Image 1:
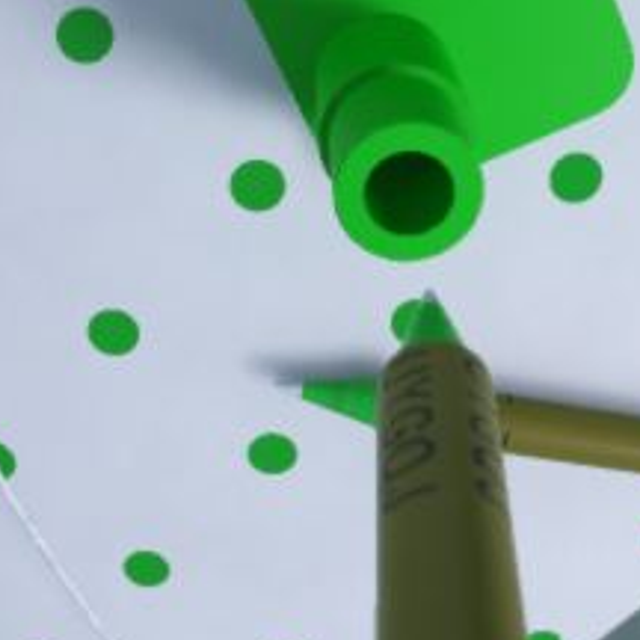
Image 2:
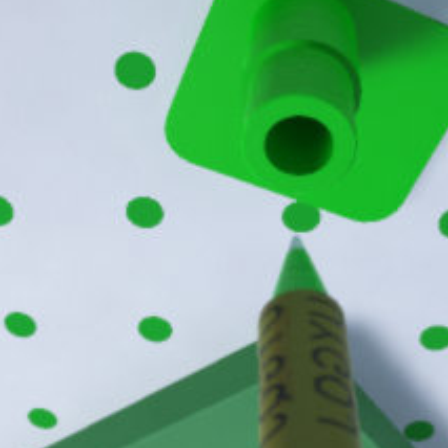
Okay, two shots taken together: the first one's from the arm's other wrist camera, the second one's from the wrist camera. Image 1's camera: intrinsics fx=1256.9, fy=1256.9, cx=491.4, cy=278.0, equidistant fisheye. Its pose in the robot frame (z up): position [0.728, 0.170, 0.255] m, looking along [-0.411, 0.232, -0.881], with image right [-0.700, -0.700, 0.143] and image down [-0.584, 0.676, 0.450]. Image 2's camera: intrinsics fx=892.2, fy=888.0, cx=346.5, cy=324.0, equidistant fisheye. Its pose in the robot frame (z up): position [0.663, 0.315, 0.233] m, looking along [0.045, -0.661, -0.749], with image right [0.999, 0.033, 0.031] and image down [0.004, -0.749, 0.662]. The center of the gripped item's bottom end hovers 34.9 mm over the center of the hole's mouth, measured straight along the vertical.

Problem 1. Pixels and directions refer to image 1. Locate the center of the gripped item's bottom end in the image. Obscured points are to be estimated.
(429, 293)

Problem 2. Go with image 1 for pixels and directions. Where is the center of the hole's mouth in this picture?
(409, 194)

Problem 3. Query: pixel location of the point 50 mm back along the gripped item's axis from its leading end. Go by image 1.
(442, 512)

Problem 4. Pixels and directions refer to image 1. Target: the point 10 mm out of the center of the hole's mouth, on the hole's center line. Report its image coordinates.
(414, 218)

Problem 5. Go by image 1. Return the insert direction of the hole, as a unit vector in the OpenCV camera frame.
[-0.14, -0.45, 0.88]

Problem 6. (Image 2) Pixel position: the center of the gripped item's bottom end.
(296, 238)

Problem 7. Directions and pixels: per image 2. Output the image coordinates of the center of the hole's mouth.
(299, 146)

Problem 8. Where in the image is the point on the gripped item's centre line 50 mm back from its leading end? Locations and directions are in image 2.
(309, 430)

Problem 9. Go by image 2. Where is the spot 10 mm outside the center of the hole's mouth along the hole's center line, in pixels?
(298, 169)

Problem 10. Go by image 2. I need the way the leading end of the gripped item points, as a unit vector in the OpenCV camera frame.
[-0.08, -0.62, 0.78]

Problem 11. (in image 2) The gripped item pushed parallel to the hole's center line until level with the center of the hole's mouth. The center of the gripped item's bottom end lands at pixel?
(298, 144)

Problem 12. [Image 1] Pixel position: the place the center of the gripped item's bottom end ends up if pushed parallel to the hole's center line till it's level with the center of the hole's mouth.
(408, 195)

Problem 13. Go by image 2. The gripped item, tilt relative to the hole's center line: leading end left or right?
Left

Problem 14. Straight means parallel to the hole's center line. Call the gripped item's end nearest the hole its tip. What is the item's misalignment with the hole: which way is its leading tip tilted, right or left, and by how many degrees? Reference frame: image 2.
Left, 3 degrees

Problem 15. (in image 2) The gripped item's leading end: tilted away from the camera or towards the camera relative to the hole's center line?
Away

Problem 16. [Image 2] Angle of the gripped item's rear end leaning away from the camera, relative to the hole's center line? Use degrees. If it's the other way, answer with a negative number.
-3

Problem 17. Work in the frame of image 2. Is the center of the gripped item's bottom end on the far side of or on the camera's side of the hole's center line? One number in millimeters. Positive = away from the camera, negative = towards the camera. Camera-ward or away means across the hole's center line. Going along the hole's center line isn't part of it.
-0.3

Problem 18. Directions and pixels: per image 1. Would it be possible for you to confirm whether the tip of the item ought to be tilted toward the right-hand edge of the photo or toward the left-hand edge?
It ought to be tilted toward the left-hand edge.

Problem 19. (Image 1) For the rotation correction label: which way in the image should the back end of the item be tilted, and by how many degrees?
Right, 4°
